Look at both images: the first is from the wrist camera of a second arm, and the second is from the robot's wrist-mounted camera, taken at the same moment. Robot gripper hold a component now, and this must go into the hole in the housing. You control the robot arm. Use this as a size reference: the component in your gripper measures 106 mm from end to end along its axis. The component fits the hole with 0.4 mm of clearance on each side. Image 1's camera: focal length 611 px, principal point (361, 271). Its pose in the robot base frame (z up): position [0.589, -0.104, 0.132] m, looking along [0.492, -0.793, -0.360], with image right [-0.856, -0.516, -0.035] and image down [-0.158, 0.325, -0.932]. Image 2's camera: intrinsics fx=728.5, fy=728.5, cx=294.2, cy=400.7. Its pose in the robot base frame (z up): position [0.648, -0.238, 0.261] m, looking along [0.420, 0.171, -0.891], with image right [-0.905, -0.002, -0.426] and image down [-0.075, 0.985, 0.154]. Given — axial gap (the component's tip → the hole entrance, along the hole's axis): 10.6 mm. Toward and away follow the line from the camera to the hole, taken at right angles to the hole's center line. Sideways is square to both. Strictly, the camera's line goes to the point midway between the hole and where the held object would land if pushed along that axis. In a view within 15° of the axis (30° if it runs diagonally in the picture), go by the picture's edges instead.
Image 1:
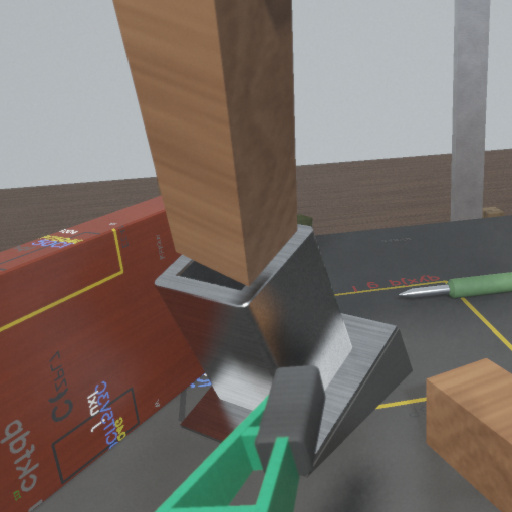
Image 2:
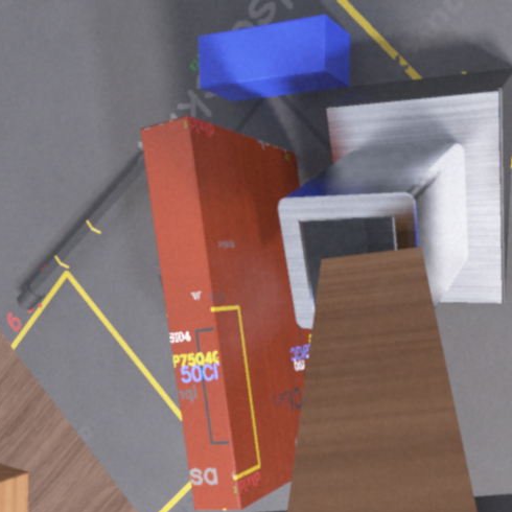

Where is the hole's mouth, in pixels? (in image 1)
(233, 254)
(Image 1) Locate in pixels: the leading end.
(238, 242)
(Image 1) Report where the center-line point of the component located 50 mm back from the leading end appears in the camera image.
(219, 97)
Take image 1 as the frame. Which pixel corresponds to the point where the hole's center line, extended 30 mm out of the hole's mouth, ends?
(197, 175)
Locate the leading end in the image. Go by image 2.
(375, 298)
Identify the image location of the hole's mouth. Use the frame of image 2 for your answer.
(350, 266)
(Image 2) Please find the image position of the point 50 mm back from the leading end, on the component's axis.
(380, 393)
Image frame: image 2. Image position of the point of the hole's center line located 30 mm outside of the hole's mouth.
(309, 309)
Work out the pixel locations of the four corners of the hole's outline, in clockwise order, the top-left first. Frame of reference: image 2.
(300, 221), (391, 218), (399, 311), (313, 309)
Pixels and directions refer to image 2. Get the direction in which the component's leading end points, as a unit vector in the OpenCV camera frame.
[0.08, -0.51, 0.85]
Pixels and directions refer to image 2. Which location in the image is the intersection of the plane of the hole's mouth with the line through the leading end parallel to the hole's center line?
(388, 283)
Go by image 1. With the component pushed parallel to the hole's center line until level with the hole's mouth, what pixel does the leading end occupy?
(250, 269)
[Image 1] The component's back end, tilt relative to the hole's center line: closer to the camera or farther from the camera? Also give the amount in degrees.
Closer, 15.9°
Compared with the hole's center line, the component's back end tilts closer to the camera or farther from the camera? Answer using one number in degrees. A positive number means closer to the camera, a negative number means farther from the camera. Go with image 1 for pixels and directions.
15.9
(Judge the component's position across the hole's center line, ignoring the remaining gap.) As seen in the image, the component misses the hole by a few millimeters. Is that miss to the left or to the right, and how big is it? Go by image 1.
To the right, 3 mm
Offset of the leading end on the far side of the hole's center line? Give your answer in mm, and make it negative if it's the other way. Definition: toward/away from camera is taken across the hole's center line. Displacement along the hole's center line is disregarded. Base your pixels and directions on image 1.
-11
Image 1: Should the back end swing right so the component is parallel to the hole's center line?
No
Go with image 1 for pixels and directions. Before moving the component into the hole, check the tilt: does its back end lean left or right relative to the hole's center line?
Right
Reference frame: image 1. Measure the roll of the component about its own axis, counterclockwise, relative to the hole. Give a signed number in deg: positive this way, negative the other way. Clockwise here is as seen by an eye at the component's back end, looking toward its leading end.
0.0
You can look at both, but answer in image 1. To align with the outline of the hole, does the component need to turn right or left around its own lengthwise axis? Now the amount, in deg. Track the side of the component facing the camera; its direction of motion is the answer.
0.0°
